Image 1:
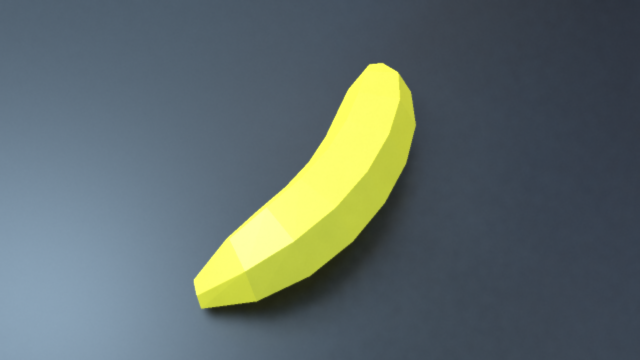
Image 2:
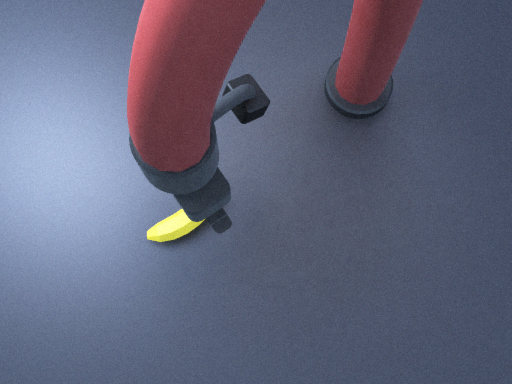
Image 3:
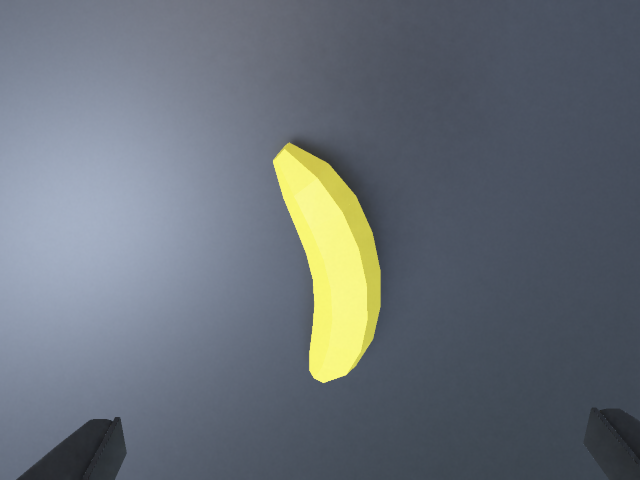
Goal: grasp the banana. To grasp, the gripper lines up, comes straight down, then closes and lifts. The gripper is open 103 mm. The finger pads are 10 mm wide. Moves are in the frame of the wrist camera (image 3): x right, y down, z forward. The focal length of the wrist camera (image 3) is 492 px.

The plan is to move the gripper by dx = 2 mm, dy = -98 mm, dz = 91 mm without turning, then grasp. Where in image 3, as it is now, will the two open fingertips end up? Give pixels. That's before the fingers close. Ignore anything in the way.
(219, 104) and (472, 102)

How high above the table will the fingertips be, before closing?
7 mm

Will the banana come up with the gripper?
No
